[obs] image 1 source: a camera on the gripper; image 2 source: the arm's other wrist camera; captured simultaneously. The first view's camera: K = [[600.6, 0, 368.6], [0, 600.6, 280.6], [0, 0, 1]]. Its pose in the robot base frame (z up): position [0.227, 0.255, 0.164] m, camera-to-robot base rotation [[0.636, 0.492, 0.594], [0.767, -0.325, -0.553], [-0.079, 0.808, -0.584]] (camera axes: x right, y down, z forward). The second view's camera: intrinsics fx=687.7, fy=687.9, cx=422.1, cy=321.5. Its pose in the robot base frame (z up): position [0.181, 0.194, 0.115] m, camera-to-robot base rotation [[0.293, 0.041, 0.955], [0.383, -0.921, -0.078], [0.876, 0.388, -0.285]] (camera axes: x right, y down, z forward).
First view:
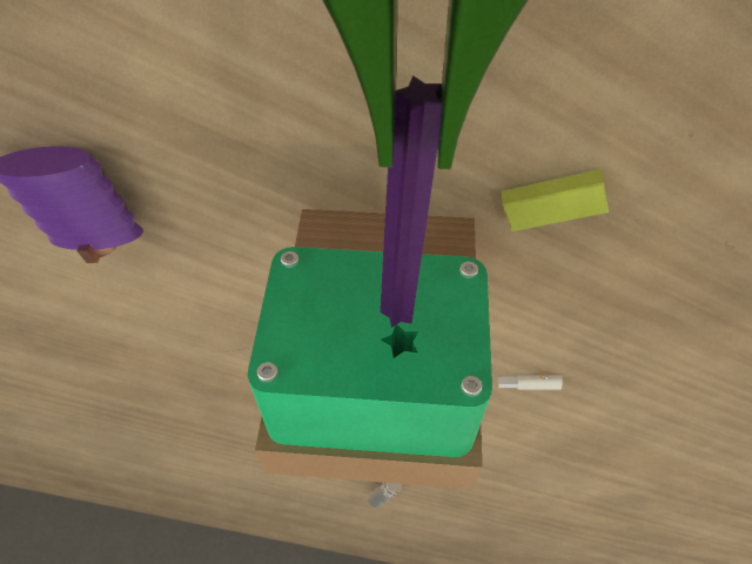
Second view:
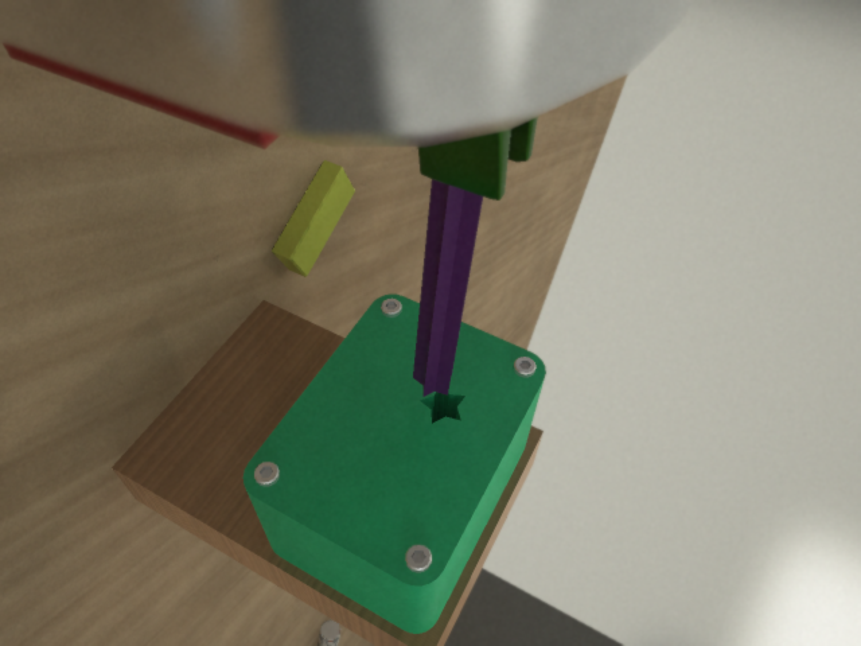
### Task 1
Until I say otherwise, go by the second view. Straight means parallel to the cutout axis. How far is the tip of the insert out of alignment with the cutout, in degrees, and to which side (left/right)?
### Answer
3 degrees, left
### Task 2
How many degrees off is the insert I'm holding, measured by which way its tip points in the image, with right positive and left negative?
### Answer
-3°
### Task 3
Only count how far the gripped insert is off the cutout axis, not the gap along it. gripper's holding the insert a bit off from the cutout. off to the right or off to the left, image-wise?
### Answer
to the left
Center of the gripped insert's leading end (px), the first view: [397, 314]
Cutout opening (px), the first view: [401, 340]
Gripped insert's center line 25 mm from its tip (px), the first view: [403, 259]
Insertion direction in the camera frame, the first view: [0.01, 0.59, 0.81]
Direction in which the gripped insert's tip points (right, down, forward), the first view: [-0.01, 0.55, 0.84]
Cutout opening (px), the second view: [443, 404]
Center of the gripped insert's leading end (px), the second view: [433, 382]
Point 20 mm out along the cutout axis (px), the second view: [447, 355]
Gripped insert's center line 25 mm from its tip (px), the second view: [442, 313]
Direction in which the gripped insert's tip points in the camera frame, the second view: [-0.06, 0.61, 0.79]
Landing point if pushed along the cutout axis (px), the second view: [432, 404]
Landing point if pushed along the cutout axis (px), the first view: [396, 333]
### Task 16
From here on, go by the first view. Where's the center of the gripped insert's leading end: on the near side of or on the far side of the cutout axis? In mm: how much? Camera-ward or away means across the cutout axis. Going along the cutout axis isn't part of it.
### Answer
Far side, 2.4 mm
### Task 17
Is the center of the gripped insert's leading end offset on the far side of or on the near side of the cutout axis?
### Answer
Far side
